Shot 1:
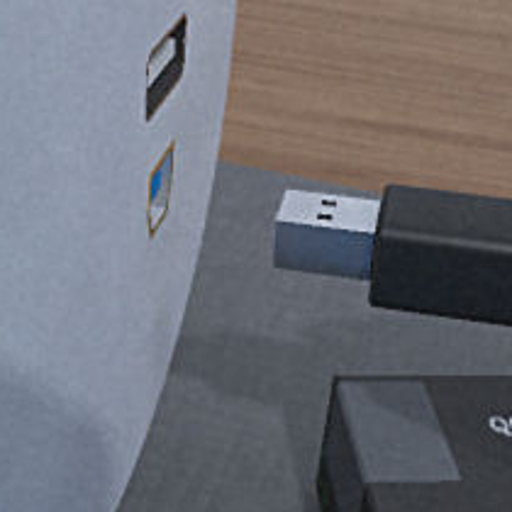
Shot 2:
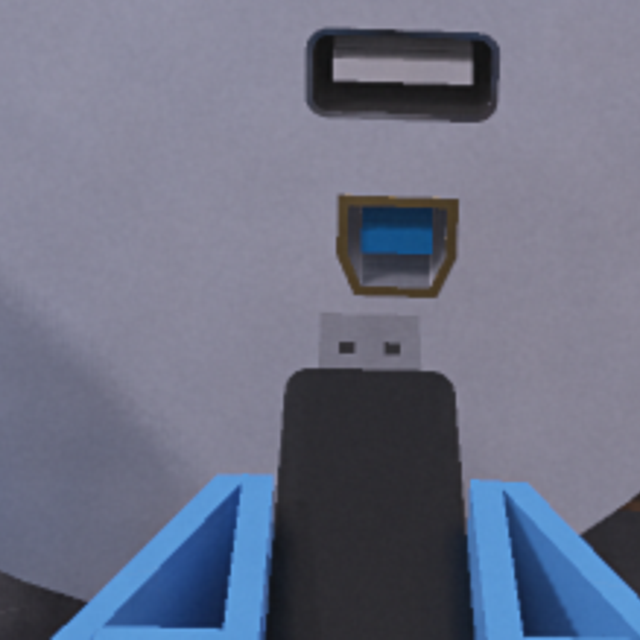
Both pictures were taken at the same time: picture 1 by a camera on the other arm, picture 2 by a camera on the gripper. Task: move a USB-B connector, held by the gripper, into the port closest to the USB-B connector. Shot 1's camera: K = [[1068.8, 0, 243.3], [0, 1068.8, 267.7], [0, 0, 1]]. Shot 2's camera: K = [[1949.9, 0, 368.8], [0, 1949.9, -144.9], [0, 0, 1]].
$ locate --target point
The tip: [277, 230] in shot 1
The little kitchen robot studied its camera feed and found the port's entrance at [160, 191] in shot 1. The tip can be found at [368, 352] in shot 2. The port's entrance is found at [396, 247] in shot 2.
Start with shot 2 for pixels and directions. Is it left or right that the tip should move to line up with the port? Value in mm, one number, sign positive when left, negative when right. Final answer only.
-2
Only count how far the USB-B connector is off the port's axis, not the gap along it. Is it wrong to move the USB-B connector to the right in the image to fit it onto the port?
No
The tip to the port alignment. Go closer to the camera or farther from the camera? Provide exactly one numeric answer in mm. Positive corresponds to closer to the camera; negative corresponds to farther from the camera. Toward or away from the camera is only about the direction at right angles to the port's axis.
+1
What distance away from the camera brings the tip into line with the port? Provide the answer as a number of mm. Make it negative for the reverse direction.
-1
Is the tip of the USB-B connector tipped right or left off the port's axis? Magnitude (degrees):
left, 1°
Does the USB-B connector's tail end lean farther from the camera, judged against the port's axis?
no
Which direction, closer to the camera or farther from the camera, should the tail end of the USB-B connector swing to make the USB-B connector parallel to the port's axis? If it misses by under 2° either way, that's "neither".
farther
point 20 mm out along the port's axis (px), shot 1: [317, 221]
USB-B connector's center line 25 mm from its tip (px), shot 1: [486, 258]
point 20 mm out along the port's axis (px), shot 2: [393, 372]
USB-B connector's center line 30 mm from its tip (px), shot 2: [368, 580]
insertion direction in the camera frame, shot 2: [0.03, -0.31, 0.95]
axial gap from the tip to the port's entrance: 16 mm
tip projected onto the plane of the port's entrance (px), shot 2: [373, 257]
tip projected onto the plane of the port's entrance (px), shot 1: [155, 207]
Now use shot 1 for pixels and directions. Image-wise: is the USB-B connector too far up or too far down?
Too far down
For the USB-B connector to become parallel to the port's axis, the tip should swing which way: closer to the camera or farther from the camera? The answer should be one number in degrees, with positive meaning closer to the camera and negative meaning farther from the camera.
0
